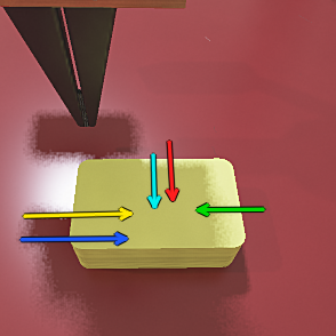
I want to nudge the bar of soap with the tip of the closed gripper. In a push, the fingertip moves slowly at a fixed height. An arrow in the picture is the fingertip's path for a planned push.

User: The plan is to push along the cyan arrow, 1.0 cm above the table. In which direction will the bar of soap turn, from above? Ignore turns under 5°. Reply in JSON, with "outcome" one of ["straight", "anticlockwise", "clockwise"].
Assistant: {"outcome": "straight"}
